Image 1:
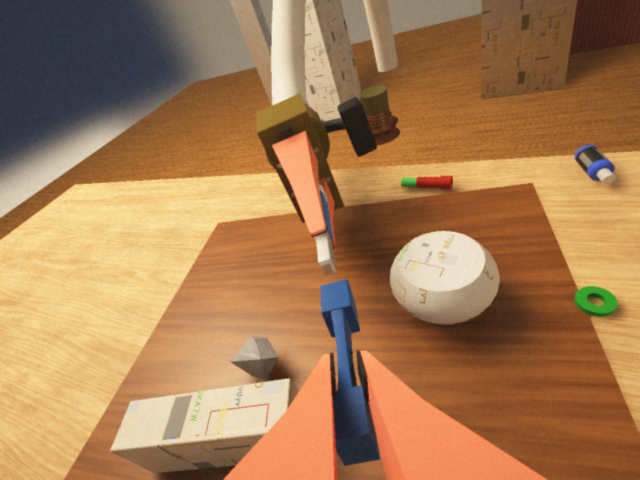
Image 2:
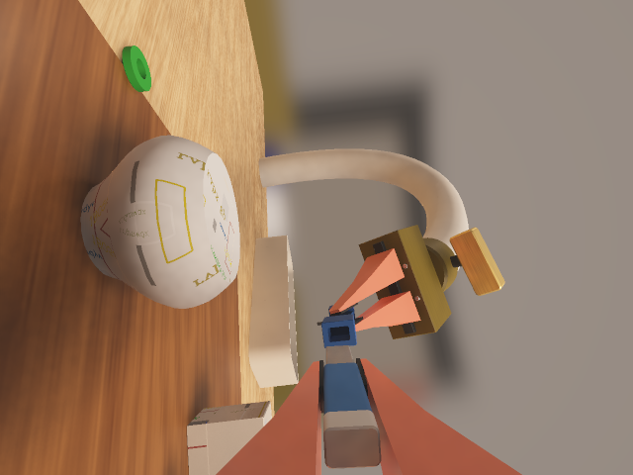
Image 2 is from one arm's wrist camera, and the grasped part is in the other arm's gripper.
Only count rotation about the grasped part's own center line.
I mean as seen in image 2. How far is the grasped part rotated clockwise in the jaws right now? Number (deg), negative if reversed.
+12
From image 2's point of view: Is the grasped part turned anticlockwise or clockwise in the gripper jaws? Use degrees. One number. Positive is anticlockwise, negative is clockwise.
-12
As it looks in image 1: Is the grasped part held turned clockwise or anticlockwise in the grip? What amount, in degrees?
Anticlockwise, 12 degrees
